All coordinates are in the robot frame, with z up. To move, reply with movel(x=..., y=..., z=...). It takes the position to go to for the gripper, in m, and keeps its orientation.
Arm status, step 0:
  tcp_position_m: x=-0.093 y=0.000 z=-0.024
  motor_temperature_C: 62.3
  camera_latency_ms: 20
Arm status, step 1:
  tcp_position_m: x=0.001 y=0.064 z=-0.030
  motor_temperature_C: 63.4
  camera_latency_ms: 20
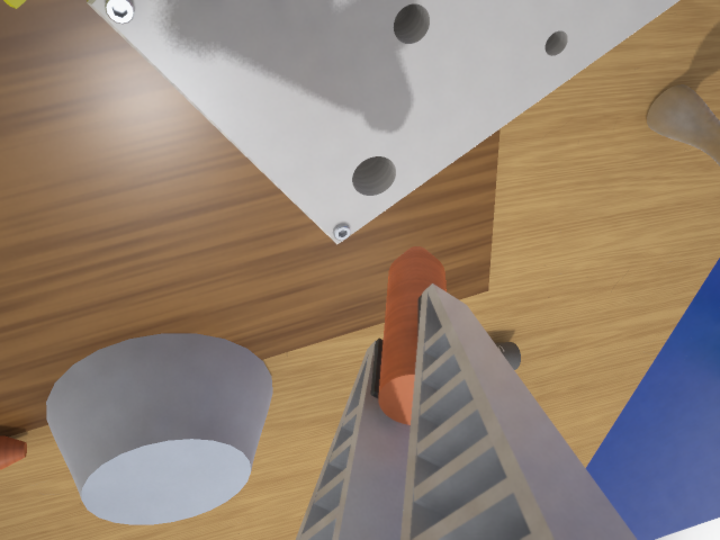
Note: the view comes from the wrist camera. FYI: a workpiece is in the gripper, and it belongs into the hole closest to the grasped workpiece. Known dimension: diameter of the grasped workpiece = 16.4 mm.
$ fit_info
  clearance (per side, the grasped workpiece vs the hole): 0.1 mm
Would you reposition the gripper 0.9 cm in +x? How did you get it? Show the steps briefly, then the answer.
Now at x=0.001 y=0.064 z=-0.030
Move by x=0.009 y=0.000 z=0.000
x: 0.001 + 0.009 = 0.010
y: 0.064 + 0.000 = 0.064
z: -0.030 + 0.000 = -0.030
Answer: movel(x=0.010, y=0.064, z=-0.030)
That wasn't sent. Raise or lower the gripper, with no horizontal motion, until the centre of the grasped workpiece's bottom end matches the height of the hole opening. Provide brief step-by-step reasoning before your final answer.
Now at x=0.001 y=0.064 z=-0.030
Move by x=0.000 y=0.000 z=-0.045
x: 0.001 + 0.000 = 0.001
y: 0.064 + 0.000 = 0.064
z: -0.030 - 0.045 = -0.075
Answer: movel(x=0.001, y=0.064, z=-0.075)
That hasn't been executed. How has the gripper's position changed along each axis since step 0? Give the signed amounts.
x=0.094 y=0.064 z=-0.006
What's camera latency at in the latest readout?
20 ms
